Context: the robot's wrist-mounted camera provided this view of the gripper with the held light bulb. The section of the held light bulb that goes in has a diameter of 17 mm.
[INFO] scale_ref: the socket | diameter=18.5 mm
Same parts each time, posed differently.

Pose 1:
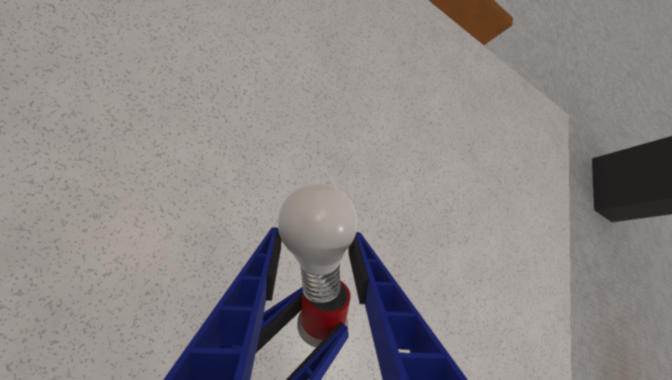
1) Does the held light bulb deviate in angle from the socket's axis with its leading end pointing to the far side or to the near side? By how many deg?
Near side, 2°
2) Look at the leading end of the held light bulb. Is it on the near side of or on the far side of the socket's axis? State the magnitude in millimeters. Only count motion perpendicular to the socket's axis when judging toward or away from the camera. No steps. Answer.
0 mm

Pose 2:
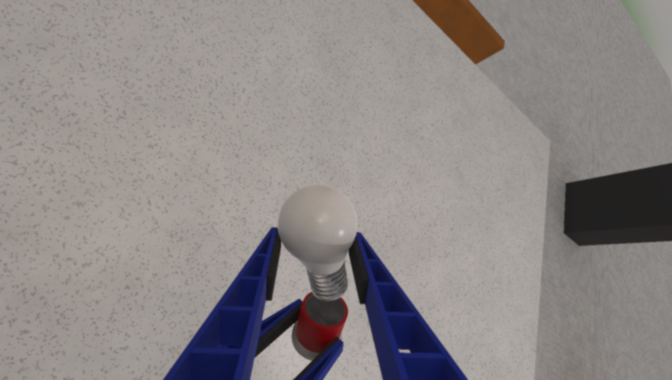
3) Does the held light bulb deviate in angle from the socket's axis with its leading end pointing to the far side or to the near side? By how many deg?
Far side, 5°
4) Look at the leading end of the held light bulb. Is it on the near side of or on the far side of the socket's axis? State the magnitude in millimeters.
Far side, 3 mm

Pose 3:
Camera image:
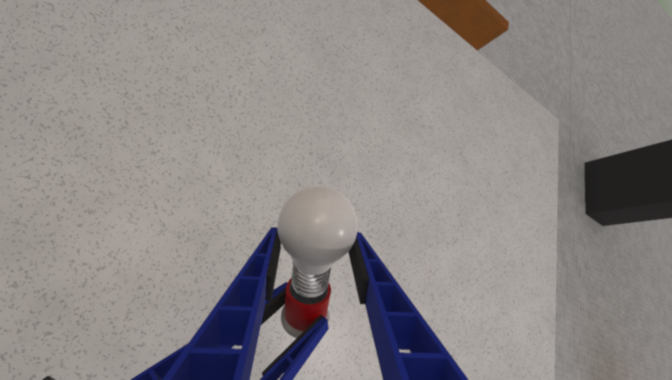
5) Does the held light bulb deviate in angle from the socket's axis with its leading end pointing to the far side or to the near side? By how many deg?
Far side, 6°
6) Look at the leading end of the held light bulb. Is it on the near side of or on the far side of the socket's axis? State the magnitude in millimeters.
Near side, 5 mm

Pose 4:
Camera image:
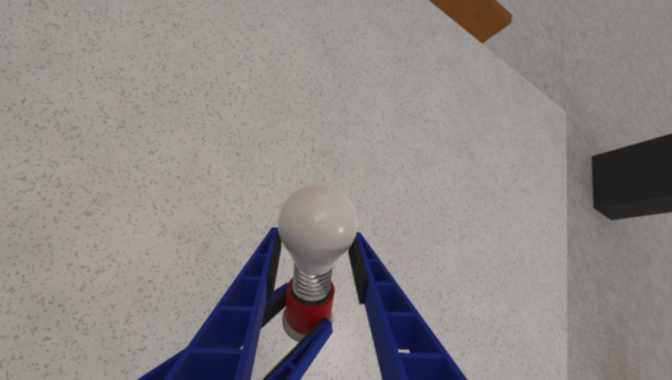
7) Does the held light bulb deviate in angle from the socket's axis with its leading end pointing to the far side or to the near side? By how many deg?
0°
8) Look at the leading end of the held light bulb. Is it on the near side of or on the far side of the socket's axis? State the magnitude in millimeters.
0 mm

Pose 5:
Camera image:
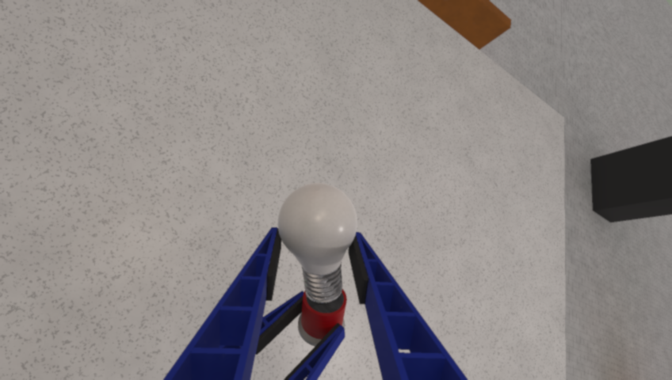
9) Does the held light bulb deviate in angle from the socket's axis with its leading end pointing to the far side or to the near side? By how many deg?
Near side, 2°
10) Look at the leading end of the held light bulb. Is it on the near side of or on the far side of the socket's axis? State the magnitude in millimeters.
Near side, 9 mm
